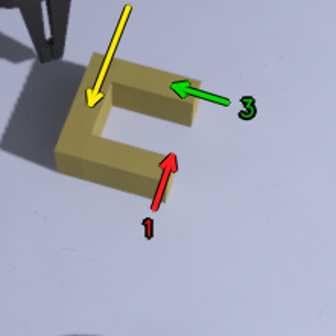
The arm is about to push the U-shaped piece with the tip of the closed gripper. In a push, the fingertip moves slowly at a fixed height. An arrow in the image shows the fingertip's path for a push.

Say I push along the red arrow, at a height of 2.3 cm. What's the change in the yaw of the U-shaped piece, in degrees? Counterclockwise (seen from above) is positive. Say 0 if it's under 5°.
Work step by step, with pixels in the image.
The push goes from (154, 208) to (172, 156).
In the image, it goes mostly up.
The center of mass is at (120, 124). Projected to the push's height, it's at (120, 117).
The push's line passes right of the center of mass.
Pushing up, right of the center of mass, turns it counterclockwise.
Answer: 21
